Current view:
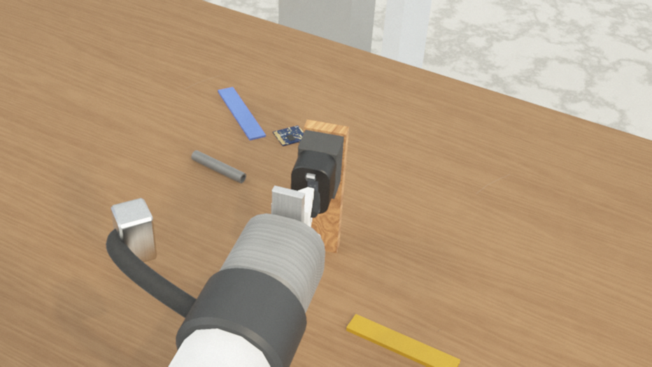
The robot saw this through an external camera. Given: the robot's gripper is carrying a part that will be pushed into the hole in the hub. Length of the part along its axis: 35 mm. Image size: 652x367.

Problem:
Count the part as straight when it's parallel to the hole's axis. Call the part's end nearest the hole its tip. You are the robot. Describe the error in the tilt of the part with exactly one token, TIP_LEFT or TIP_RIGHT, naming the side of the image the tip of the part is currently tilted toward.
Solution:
TIP_LEFT

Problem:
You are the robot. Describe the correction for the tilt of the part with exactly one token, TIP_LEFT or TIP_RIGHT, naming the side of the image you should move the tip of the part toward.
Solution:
TIP_RIGHT

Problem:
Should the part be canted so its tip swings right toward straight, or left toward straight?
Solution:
Right

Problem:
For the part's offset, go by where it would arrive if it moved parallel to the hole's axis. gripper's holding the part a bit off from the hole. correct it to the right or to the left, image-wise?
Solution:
to the left

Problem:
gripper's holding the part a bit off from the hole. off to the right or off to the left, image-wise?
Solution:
to the right
